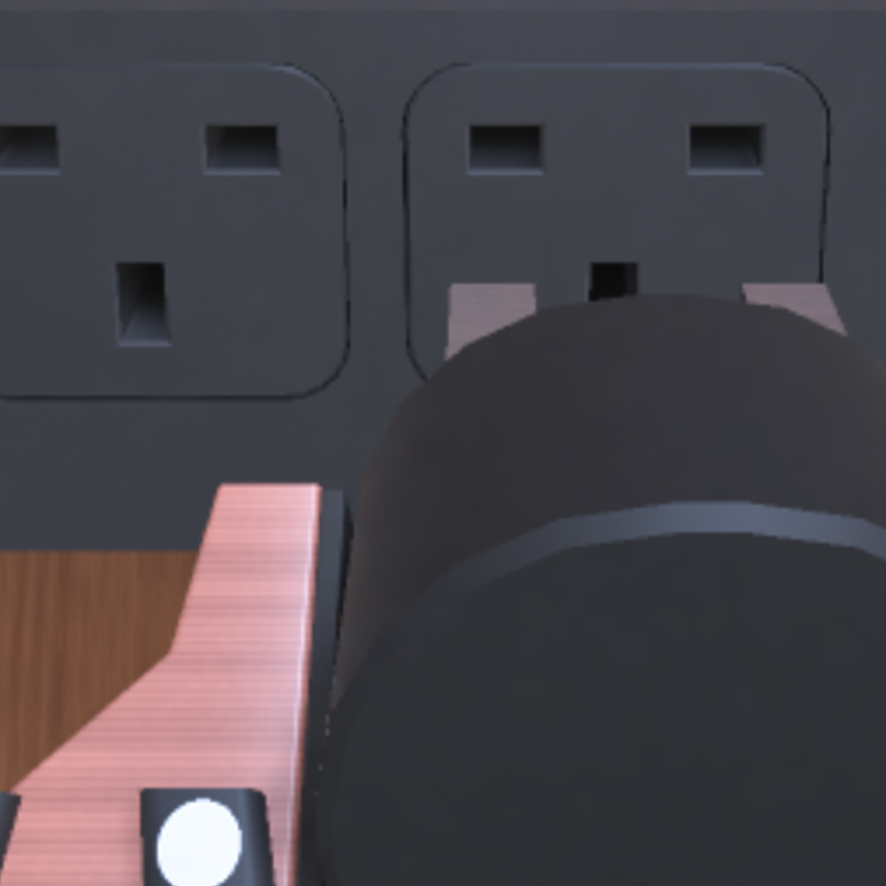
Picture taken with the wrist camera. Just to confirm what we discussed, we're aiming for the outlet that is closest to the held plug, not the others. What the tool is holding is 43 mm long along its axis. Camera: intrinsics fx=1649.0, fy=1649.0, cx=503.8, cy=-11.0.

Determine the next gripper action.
Move the held plug 1 mm to the right and 3 mm away from the viewer. Then push it straight in.
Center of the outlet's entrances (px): (614, 236)
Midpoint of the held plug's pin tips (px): (634, 415)
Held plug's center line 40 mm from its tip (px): (692, 802)
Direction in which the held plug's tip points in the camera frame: [0.00, -0.28, 0.96]
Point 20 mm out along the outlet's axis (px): (628, 331)
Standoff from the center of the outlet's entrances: 39 mm
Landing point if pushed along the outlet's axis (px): (604, 208)
